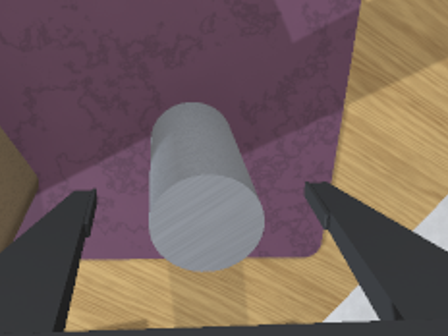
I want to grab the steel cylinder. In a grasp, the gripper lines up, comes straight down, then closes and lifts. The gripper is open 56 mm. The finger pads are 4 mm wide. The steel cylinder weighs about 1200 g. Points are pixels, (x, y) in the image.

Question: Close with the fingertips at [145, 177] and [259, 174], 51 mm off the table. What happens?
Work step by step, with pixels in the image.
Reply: Way in: clear.
The fingers overlap it by 35 mm from their tips.
Width at the pads: 48 mm
Once gripped, the pads press on it about 5° from head-on.
Weight: about 1200 g
Center of mass: [197, 175], 4 mm horizontally from the middle of where it's gripped
The pads can hold that.
Answer: It's held firmly, and lifts cleanly.
